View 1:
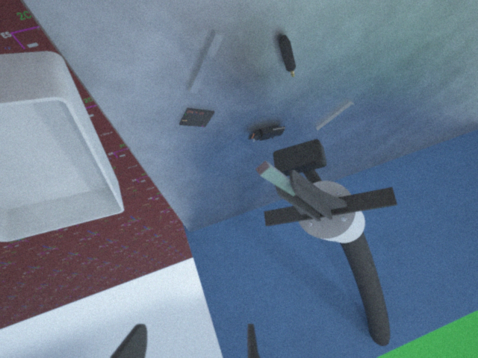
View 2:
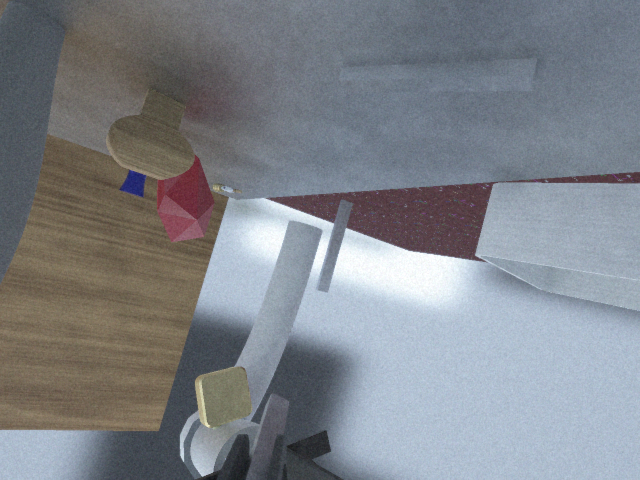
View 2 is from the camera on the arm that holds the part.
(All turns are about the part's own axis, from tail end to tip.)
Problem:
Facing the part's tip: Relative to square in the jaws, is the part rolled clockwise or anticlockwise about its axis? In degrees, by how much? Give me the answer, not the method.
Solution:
Anticlockwise, 28 deg

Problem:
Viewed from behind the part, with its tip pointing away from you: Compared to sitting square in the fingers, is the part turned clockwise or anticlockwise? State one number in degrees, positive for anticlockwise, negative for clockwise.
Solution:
-28

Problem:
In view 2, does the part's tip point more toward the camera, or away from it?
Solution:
Away

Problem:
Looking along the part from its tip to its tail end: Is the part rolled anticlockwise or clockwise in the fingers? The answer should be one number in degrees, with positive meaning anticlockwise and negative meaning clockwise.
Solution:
28
